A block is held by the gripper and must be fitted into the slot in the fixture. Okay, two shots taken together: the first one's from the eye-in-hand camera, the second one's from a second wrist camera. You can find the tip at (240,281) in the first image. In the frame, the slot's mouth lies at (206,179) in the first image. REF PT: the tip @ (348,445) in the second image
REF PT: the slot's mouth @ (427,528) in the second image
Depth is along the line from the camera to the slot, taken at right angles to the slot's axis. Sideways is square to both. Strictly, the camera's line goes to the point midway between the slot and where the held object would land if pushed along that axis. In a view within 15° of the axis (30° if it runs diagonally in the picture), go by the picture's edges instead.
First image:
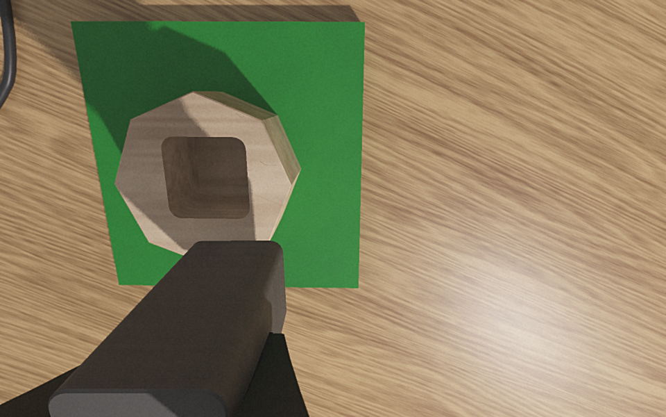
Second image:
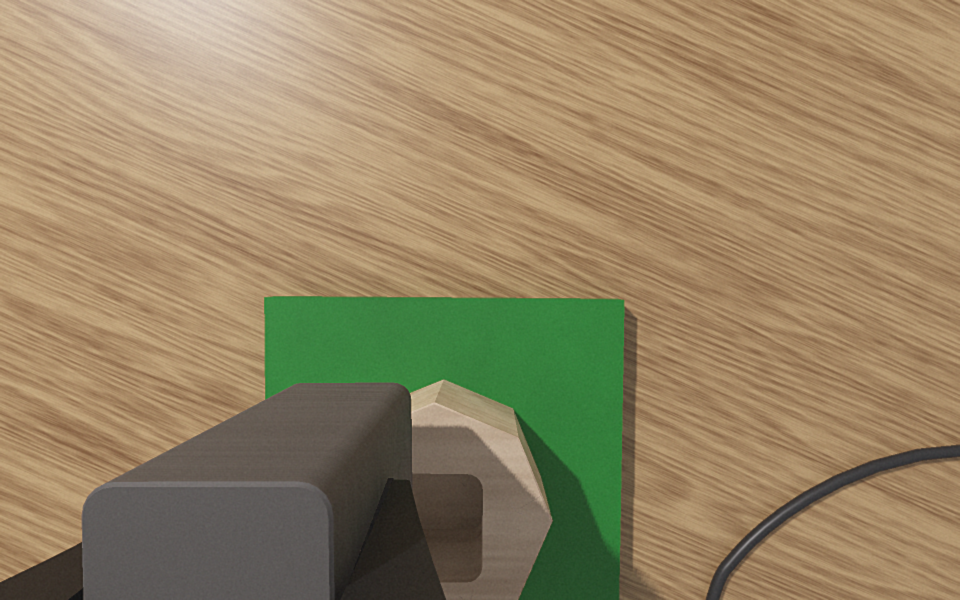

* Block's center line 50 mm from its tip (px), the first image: (182,392)
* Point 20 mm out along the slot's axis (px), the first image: (185,192)
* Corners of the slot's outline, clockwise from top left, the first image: (159,136), (245,137), (250,219), (170,218)
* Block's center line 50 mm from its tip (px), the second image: (261,545)
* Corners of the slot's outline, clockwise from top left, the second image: (372,473), (483,474), (482,582), (372,581)
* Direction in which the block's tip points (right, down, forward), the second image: [0.01, -0.03, 1.00]
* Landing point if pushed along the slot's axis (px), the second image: (368,420)
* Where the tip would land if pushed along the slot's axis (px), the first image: (255,254)
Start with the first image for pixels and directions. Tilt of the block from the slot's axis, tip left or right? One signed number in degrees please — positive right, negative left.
-1
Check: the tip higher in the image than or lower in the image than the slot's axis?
Lower
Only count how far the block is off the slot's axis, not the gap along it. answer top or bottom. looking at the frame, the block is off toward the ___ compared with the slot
bottom
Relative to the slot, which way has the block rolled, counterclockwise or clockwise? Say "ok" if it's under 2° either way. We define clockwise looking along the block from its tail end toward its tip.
ok
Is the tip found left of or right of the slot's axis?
Right
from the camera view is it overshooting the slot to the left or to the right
to the right
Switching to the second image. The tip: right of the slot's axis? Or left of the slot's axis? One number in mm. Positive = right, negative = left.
-28.3
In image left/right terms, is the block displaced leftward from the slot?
Yes
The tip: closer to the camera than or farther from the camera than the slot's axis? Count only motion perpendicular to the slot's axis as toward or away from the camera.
Closer
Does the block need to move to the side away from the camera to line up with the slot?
Yes
